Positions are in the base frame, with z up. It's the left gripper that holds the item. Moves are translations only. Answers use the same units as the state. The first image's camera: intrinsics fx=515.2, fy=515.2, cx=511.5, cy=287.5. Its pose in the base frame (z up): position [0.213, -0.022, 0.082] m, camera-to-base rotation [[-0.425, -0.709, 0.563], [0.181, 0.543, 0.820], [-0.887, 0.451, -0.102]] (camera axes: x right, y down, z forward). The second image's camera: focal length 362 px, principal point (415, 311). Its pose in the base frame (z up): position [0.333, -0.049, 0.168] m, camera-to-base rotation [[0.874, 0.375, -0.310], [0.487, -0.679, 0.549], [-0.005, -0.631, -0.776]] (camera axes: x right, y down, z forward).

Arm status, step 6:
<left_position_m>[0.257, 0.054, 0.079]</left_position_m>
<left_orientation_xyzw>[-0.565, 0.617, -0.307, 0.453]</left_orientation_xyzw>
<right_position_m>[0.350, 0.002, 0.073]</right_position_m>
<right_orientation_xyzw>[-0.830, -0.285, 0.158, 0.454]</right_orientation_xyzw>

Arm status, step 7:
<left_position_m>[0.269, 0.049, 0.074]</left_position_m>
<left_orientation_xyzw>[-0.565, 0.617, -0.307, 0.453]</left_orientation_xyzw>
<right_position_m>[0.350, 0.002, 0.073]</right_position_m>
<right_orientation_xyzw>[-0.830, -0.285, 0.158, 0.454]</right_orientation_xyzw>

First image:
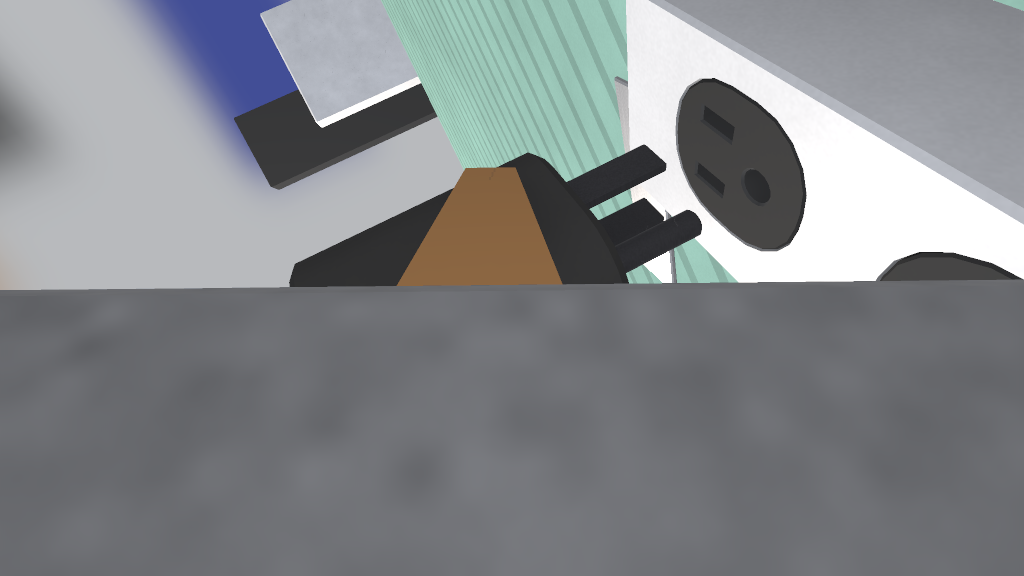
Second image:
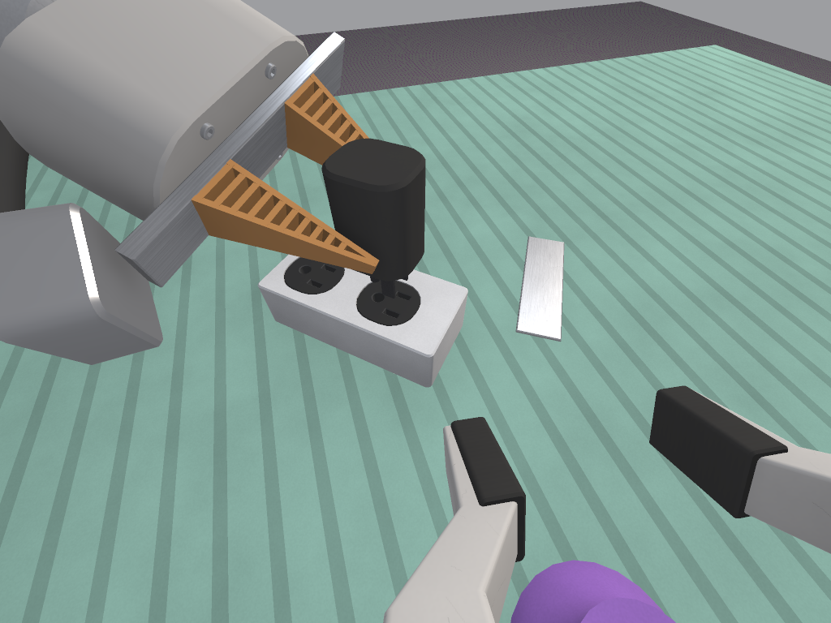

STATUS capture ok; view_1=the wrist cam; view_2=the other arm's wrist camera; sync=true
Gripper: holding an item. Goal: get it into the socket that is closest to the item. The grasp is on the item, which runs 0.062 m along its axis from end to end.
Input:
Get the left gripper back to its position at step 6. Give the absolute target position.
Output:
[0.257, 0.054, 0.079]

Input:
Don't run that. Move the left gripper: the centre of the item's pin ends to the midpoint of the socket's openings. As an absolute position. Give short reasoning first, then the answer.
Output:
Now at [0.269, 0.049, 0.074]
Move by [0.000, 0.000, -0.012]
x: 0.269 + 0.000 = 0.269
y: 0.049 + 0.000 = 0.049
z: 0.074 - 0.012 = 0.062
=> [0.269, 0.049, 0.062]
